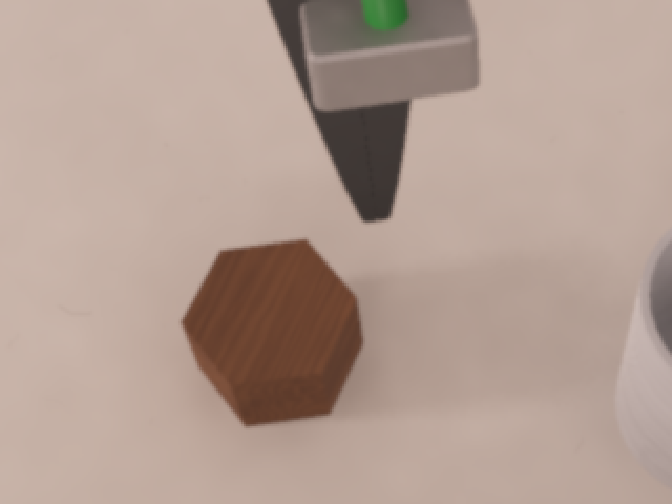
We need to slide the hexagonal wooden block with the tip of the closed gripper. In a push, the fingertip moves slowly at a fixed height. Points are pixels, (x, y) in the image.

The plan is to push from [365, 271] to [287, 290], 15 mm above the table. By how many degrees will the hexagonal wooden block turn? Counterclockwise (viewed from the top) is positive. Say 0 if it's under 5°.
24
